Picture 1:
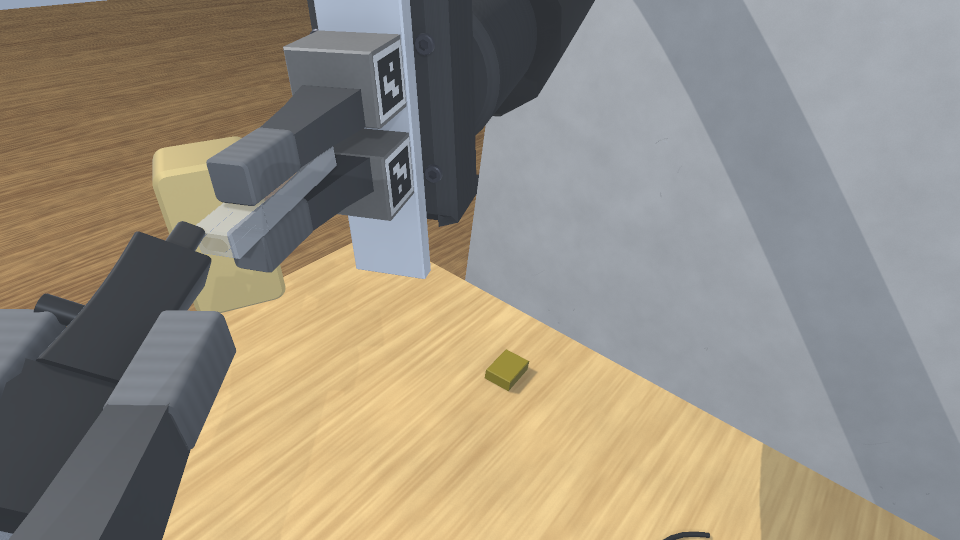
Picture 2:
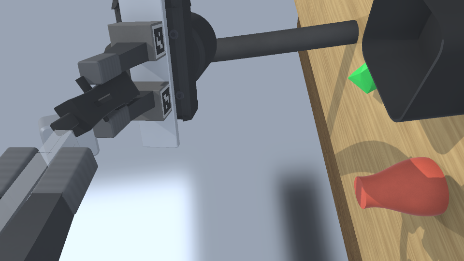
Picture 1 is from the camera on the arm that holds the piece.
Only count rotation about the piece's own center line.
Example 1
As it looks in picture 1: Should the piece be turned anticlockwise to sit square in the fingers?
yes
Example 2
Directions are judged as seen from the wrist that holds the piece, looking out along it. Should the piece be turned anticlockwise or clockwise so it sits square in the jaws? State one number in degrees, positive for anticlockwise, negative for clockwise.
26.4
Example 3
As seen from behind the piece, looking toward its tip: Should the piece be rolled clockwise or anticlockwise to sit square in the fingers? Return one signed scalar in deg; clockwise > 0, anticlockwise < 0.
-26.4
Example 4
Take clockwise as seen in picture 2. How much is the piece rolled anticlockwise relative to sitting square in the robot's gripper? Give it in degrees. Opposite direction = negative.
26.4
